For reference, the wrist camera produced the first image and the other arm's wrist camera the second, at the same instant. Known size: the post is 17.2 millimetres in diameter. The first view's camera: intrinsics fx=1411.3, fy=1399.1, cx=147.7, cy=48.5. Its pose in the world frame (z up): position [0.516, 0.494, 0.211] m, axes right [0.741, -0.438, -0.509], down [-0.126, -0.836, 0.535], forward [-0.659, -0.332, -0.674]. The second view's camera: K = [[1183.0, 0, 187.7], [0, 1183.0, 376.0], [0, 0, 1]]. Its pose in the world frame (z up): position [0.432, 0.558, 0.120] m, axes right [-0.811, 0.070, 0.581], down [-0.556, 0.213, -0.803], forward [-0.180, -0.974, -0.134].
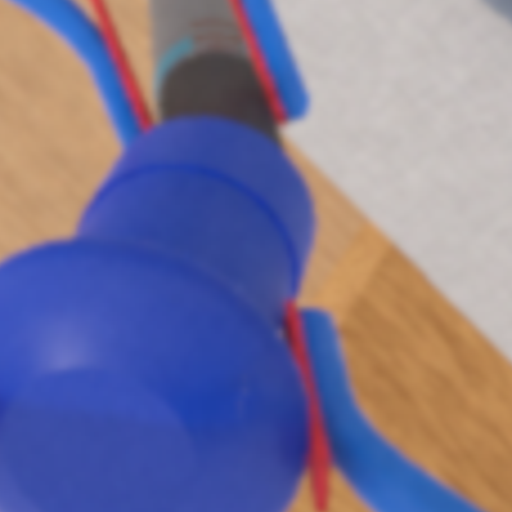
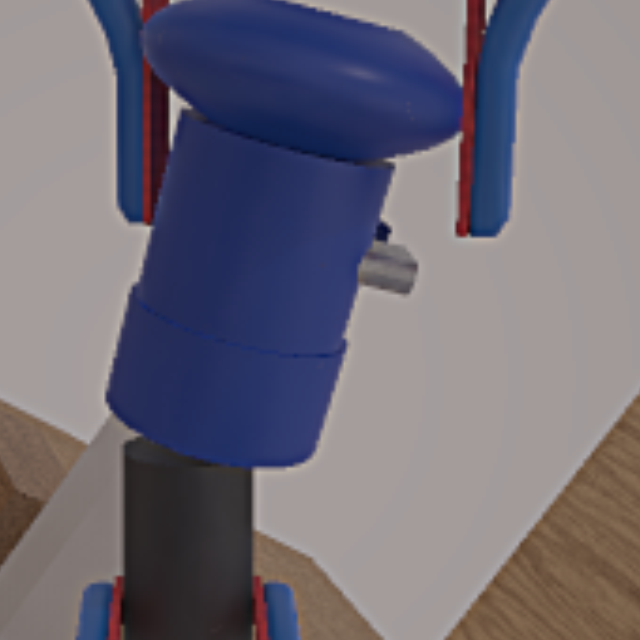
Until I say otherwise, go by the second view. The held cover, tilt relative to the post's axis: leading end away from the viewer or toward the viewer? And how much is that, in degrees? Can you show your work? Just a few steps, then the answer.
If it were straight, the held cover would be seen about 75° from end-on
It's seen about 70° from end-on
Its tail end leans 75 - 70 = 5° toward the viewer, so its leading end points away from the viewer
Answer: 5° away
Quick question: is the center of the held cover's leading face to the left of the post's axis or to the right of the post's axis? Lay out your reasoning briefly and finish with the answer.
Leading end at (210, 421), post at (188, 447)
Gap along the axis ≈ 3.7 mm
Pushed straight on, it lands at (210, 449)
Its miss has a component of 22.3 px to the right
Scale that way ≈ 7.8 px/mm
Offset = 22.3 / 7.8 = 2.9 mm
Answer: Right
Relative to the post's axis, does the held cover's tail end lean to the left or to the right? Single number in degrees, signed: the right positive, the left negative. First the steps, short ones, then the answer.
Leading end at (210, 421)
50 mm back along its center line: (318, 23)
If it were straight, that would be at (212, 11)
The difference has a component of 104.1 px to the right
At about 8.62 px/mm, that's 104.1 / 8.62 = 12.1 mm
Its tail end leans asin(12.1 / 50) = 14° that way, so its leading end points to the left
Answer: 14
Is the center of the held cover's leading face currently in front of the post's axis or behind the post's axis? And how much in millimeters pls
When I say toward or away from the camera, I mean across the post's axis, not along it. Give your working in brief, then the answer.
The second view: leading end at (210, 421), post at (188, 447)
The first view: leading end at (209, 214), post at (230, 198)
Let g be the gap along the axis, d the offset away from the second view's camera, and s the offset to the right in the second view
s ≈ 2.9 mm
In the second view it looks 3.3 mm out along the axis: 0.96 g + 0.27 d = 3.3
In the first view it looks 1.6 mm out along the axis: 0.46 g + 0.87 d + 0.19 s = 1.6
Solving: g = 3.6 mm, d = -0.7 mm
Answer: 0.7 mm in front
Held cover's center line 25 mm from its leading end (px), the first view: (163, 313)
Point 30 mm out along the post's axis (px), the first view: (249, 322)
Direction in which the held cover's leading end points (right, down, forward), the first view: [0.25, -0.34, 0.91]
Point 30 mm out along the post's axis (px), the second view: (188, 212)
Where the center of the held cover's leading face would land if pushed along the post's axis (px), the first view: (207, 201)
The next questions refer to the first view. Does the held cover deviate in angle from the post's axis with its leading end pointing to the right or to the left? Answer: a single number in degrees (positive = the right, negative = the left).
15
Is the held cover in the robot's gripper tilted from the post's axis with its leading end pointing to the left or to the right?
Right
